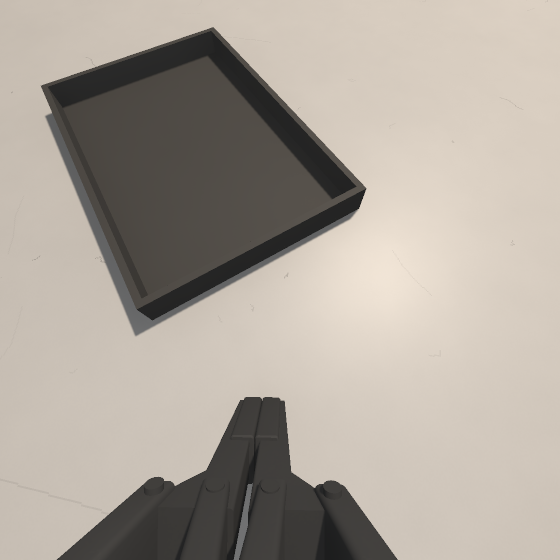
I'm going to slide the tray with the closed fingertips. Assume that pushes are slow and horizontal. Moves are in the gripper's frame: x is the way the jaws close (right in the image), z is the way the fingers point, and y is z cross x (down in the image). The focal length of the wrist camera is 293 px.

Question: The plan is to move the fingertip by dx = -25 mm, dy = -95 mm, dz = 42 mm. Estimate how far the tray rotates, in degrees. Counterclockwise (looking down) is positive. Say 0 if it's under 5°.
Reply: 0
